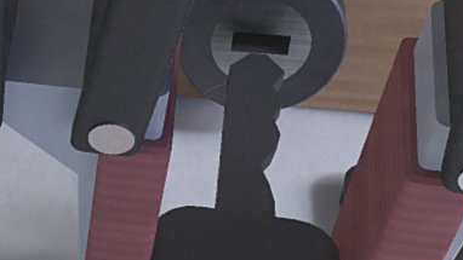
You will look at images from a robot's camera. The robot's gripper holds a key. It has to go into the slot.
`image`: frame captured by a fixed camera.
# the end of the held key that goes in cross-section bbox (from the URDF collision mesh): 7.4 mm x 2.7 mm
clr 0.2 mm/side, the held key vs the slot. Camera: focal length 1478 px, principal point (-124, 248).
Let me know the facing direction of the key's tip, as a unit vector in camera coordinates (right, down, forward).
[0.21, -0.75, 0.62]
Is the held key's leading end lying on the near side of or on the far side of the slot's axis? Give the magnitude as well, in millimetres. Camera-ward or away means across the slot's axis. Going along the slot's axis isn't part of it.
0.4 mm to the far side
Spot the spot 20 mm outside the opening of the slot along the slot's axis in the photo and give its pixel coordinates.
(262, 121)
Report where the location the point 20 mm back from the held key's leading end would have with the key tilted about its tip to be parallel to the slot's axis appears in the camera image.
(259, 142)
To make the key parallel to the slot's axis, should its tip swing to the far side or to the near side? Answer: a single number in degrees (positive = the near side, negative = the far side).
-11
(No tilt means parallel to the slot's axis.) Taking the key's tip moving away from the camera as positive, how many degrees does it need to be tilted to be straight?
11°
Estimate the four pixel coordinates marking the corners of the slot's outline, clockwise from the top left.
(233, 31), (291, 35), (287, 55), (230, 50)
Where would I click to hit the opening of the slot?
(260, 43)
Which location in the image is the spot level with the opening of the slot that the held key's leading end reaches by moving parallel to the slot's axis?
(257, 45)
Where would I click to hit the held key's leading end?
(257, 61)
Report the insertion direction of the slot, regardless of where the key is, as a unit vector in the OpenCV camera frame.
[0.19, -0.61, 0.77]
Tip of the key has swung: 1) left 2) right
2
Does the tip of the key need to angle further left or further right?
Further left
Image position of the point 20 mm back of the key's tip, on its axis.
(249, 166)
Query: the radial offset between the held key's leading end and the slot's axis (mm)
0.6
